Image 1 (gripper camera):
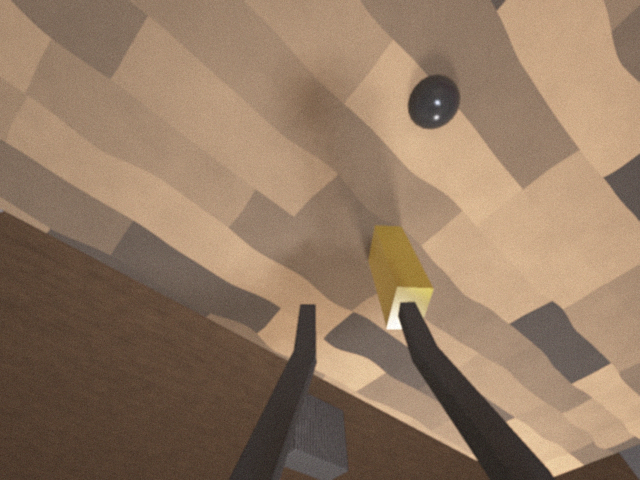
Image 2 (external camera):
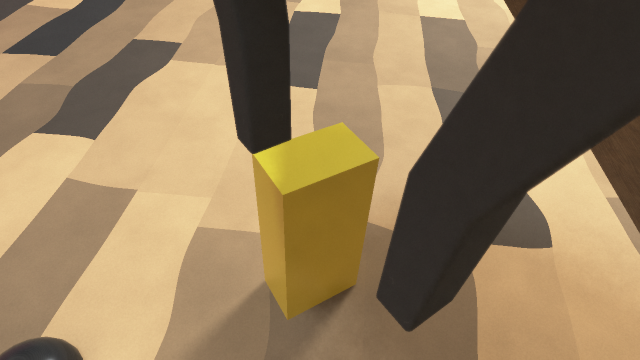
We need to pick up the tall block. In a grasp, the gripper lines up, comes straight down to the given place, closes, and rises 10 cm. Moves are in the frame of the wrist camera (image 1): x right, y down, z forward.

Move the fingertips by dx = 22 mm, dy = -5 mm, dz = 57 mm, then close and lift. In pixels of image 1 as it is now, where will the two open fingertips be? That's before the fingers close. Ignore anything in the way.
(348, 285) and (409, 284)

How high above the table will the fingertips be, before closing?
53 mm

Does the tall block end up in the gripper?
No.

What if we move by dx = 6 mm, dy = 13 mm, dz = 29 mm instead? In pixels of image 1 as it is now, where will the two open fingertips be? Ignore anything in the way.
(326, 321) and (396, 319)

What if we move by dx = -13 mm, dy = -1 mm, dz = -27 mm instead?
(286, 322) and (385, 320)

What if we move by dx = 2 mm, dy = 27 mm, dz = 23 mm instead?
(319, 346) and (391, 344)

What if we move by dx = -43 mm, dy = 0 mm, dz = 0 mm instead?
(234, 311) and (317, 309)
